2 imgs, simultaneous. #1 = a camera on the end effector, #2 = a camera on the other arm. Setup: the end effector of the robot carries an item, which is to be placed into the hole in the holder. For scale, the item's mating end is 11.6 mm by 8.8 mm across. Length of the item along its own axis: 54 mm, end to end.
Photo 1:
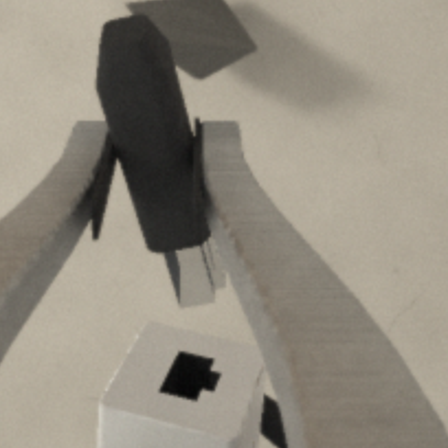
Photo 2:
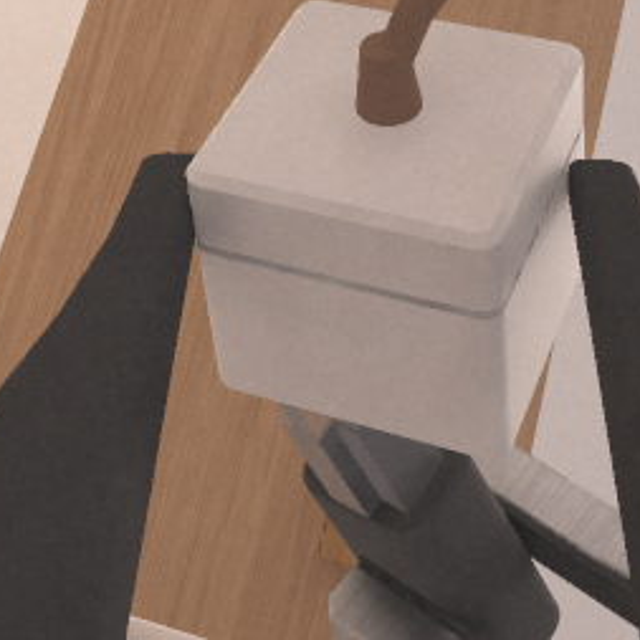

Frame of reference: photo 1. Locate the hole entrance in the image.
(187, 375)

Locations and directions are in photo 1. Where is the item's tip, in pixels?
(197, 284)

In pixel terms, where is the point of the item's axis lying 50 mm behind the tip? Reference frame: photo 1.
(129, 52)

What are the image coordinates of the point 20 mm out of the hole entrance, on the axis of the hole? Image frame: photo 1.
(193, 282)

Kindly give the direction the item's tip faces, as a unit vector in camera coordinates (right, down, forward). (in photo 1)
[0.21, 0.85, 0.48]

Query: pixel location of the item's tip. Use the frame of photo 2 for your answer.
(329, 380)

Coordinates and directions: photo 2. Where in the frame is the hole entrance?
(407, 317)

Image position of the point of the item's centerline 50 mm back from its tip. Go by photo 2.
(487, 625)

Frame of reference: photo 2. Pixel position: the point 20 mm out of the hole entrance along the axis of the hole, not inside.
(419, 468)

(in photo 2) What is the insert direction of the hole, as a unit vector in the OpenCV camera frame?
[-0.10, -0.85, -0.52]

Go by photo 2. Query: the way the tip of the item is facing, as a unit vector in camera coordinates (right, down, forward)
[-0.37, -0.72, -0.59]

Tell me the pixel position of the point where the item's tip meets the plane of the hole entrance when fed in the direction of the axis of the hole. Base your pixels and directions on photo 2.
(317, 279)

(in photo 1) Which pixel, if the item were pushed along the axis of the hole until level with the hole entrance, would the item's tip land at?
(193, 342)

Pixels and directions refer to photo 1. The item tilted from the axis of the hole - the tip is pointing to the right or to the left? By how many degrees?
Right, 15 degrees

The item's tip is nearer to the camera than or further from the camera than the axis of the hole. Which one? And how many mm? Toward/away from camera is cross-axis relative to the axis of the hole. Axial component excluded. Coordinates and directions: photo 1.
Further, 9 mm

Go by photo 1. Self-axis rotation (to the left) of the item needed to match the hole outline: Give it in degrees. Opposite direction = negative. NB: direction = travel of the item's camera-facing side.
17

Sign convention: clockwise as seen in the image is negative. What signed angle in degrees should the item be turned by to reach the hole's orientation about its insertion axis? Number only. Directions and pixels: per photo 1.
-17

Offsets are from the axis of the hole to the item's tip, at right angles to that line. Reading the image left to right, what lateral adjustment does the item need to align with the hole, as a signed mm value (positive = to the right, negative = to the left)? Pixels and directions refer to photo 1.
-1 mm

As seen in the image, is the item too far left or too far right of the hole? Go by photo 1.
Too far right

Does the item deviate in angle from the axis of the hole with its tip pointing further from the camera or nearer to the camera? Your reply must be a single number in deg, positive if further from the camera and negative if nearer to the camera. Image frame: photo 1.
9

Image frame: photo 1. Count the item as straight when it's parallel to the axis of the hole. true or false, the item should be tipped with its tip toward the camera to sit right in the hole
true

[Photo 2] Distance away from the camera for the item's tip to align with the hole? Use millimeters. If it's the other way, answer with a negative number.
-6

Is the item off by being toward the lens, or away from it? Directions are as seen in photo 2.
Away from the lens, 6 mm.

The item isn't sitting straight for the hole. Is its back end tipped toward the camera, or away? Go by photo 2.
Away

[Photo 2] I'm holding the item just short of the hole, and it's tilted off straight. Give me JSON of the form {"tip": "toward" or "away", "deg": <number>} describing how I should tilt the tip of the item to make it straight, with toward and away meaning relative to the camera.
{"tip": "away", "deg": 7}
